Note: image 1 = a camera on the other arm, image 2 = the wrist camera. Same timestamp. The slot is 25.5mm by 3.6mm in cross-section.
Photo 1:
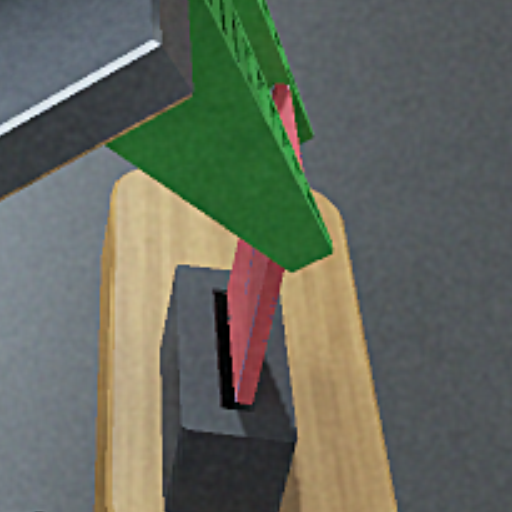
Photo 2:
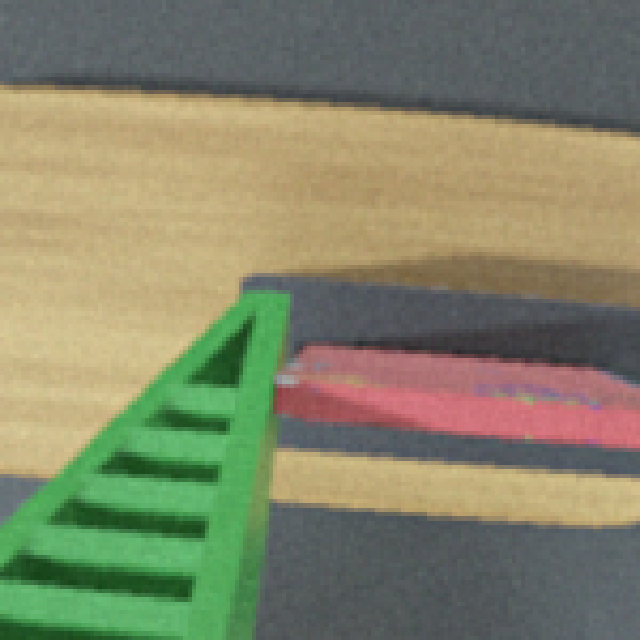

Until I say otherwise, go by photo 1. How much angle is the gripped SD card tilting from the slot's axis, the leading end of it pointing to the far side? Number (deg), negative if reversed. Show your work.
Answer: Leading end at (238, 347)
30 mm back along its center line: (285, 144)
If it were straight, that would be at (284, 144)
The difference has a component of 0.6 px to the far side
At about 4.0 px/mm, that's 0.6 / 4.0 = 0.2 mm
Its back end leans asin(0.2 / 30) = 0° that way
Final answer: 0
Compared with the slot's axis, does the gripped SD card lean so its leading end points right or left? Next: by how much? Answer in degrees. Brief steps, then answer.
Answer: Leading end at (238, 347)
30 mm back along its center line: (285, 144)
If it were straight, that would be at (284, 144)
The difference has a component of 1.0 px right
At about 8.53 px/mm, that's 1.0 / 8.53 = 0.1 mm
Its back end leans asin(0.1 / 30) = 0° that way
Final answer: 0°
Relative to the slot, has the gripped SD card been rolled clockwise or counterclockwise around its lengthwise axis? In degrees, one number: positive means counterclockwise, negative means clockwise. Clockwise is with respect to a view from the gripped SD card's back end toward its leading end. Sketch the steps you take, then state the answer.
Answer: Across its leading end, its midline runs from (230, 346) to (246, 348)
Matched to the slot, that would run from (230, 346) to (246, 348)
So it's rolled about 0°
Final answer: 0
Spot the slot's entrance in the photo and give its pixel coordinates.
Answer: (232, 347)
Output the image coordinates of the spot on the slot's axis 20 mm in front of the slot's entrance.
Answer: (262, 216)
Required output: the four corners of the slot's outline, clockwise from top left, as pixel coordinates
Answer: (215, 289), (241, 293), (252, 410), (223, 406)
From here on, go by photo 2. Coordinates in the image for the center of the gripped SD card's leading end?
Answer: (455, 370)
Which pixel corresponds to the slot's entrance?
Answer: (453, 378)
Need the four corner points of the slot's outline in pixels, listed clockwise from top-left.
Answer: (298, 343), (608, 370), (604, 413), (295, 387)
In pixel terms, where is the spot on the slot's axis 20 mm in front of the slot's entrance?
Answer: (472, 406)
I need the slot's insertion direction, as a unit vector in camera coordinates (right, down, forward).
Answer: [-0.01, -0.10, 1.00]
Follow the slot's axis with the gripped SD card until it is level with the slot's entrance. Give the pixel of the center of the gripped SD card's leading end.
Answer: (455, 370)
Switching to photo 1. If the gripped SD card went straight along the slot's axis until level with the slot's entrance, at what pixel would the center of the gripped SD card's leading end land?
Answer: (238, 348)
